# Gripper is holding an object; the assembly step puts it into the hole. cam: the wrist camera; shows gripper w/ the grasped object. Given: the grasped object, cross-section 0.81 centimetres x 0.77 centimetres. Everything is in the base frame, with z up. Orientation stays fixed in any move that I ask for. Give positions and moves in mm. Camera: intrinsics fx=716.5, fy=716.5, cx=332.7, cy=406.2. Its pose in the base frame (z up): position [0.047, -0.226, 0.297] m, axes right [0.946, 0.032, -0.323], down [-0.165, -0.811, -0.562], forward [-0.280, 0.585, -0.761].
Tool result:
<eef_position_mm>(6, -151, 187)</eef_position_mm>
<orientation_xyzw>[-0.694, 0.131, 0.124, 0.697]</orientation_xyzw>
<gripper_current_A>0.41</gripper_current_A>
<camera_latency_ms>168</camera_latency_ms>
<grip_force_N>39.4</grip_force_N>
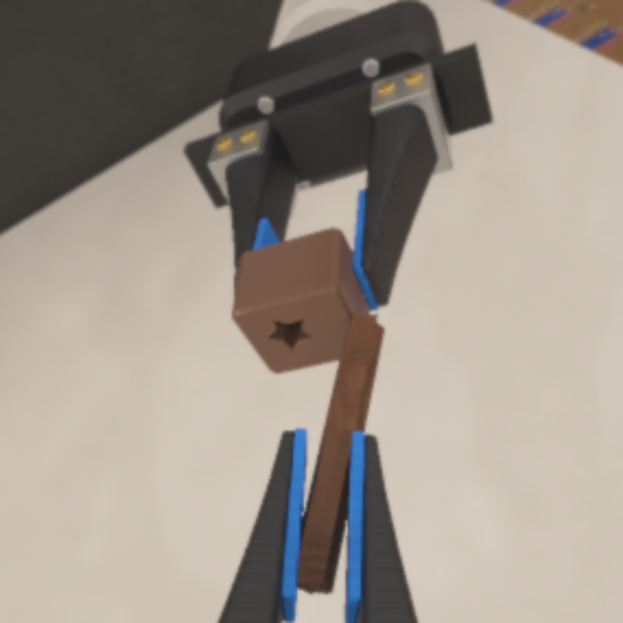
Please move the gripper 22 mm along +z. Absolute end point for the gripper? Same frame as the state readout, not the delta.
(6, -151, 209)
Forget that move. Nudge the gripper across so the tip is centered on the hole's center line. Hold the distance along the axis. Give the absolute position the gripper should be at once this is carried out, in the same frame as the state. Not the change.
(-12, -151, 187)
